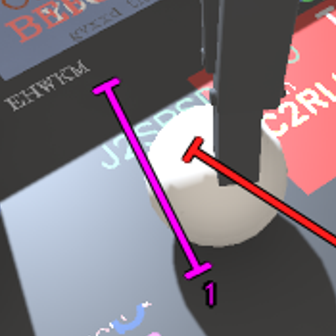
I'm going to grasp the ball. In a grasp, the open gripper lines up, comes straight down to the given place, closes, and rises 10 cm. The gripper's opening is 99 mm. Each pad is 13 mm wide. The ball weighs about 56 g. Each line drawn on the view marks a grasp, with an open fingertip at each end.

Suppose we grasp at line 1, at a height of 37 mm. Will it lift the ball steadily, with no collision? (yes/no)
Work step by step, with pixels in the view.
Open fingertips: [106, 86] and [198, 270]
Way in: clear.
The fingers overlap it by 11 mm from their tips.
They meet a corner or a slope.
That's too steep for friction to hold.
Answer: no
